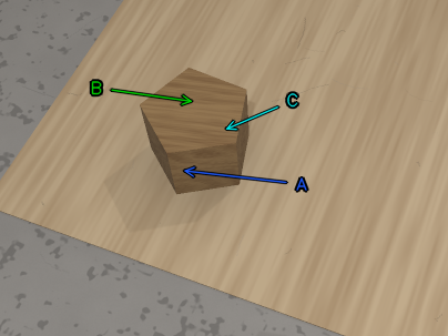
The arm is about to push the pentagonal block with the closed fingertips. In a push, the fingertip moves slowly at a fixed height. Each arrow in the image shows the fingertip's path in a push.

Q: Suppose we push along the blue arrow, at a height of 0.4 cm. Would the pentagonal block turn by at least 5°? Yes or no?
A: Yes
